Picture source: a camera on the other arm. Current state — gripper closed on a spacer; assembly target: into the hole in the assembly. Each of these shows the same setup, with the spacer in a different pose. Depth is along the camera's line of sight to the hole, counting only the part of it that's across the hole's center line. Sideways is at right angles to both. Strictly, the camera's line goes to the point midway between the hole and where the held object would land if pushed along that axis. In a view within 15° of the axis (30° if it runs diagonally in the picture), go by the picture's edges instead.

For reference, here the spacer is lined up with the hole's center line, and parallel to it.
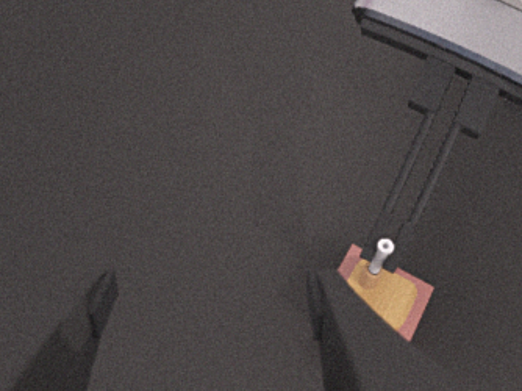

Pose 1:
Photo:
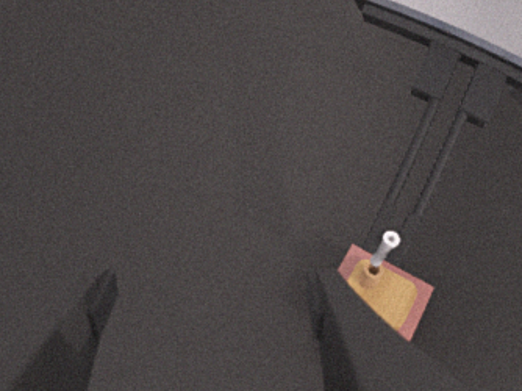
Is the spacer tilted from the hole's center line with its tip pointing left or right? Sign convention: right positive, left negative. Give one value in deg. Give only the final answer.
-5

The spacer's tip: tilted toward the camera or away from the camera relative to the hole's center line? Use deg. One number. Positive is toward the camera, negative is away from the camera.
0
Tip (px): [375, 261]
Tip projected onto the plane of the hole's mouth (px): [370, 270]
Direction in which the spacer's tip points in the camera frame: [-0.07, 0.40, 0.91]

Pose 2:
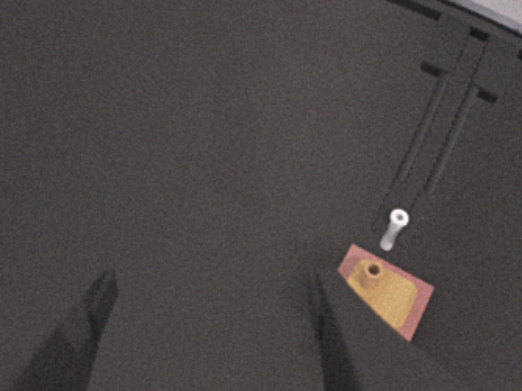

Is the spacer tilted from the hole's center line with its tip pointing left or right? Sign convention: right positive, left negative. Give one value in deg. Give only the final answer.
0

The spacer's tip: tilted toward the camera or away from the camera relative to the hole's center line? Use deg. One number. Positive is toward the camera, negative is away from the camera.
0
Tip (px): [386, 244]
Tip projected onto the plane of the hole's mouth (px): [373, 269]
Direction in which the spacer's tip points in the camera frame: [0.00, 0.44, 0.90]

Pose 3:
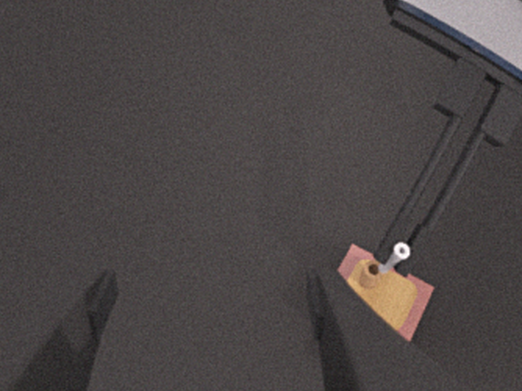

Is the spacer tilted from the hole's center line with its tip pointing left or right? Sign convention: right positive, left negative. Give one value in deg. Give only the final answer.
-9

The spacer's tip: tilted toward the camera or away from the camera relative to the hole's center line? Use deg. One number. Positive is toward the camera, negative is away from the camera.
-2
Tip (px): [383, 268]
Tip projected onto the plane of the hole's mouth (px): [382, 270]
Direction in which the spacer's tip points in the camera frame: [-0.12, 0.33, 0.94]

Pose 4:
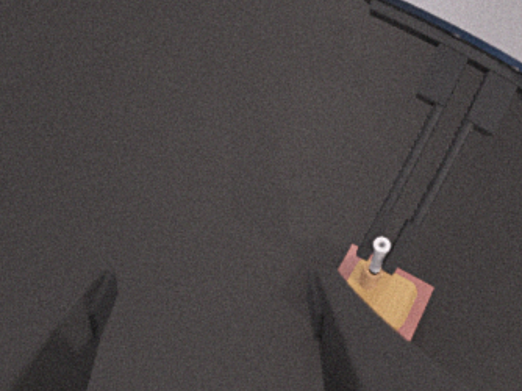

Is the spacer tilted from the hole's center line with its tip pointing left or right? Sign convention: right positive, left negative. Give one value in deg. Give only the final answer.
4

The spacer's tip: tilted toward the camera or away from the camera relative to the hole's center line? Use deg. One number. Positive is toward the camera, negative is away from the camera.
-4
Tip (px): [375, 267]
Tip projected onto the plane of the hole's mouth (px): [371, 274]
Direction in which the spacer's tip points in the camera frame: [0.10, 0.42, 0.90]
